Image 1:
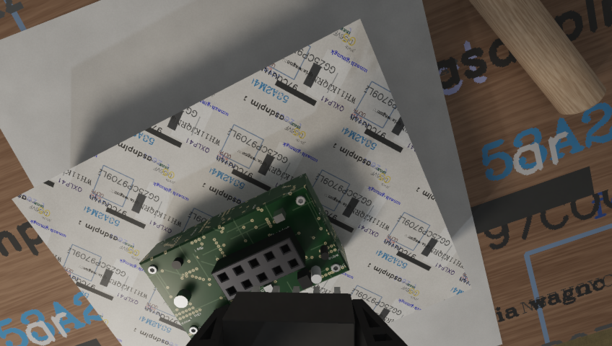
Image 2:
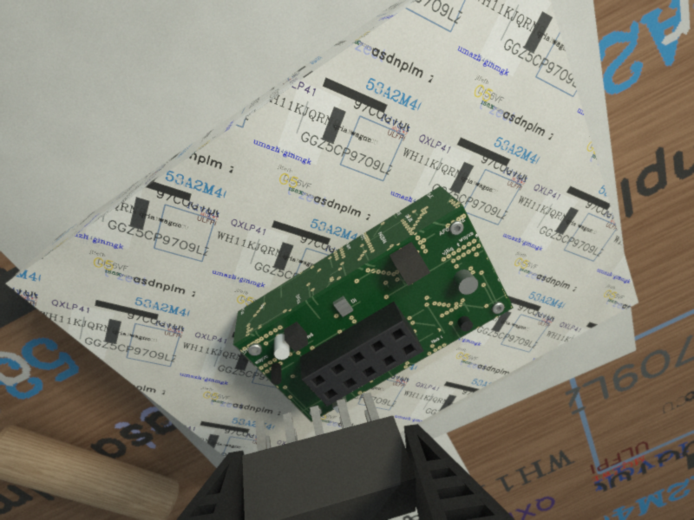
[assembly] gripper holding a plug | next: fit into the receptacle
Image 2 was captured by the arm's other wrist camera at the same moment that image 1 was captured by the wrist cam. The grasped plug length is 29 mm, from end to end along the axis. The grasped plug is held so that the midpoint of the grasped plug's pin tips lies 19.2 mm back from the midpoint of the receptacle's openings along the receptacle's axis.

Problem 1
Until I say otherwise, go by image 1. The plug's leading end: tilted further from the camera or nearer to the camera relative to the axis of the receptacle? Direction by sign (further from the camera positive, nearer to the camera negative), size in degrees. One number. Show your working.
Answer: Leading end at (296, 298)
20 mm back along its center line: (291, 328)
If it were straight, that would be at (295, 336)
The difference has a component of 6.2 px nearer to the camera
At about 2.51 px/mm, that's 6.2 / 2.51 = 2.5 mm
Its rear end leans asin(2.5 / 20) = 7° that way, so its leading end points further from the camera
Final answer: 7
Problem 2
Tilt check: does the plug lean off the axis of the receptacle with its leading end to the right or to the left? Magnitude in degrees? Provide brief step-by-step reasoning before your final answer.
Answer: Leading end at (296, 298)
20 mm back along its center line: (291, 328)
If it were straight, that would be at (295, 336)
The difference has a component of 5.5 px to the left
At about 2.95 px/mm, that's 5.5 / 2.95 = 1.9 mm
Its rear end leans asin(1.9 / 20) = 5° that way, so its leading end points to the right
Final answer: Right, 5 degrees
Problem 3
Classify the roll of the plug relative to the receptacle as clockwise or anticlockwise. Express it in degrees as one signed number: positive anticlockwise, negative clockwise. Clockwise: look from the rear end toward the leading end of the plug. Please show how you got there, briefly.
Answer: Across its leading end, its midline runs from (254, 297) to (340, 299)
Matched to the receptacle, that would run from (258, 314) to (336, 281)
So it's rolled about 25° clockwise
Final answer: -25
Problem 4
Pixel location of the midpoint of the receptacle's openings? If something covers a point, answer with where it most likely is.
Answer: (258, 270)
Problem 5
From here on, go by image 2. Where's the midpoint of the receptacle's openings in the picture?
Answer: (363, 365)
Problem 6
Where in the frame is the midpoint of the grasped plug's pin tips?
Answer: (316, 417)
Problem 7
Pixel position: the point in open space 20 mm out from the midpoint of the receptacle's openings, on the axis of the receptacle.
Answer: (375, 410)
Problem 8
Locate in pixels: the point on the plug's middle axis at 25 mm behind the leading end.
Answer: (333, 501)
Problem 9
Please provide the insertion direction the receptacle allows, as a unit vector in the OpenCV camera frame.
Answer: [-0.15, -0.45, 0.88]
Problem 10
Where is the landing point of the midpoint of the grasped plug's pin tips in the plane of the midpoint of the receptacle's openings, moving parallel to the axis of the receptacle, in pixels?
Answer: (311, 373)
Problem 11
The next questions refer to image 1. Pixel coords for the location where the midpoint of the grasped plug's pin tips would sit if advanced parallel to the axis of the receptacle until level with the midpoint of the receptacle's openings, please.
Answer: (297, 271)
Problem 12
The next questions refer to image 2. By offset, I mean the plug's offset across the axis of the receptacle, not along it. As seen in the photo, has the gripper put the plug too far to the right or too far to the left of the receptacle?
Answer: It has put it too far to the left.
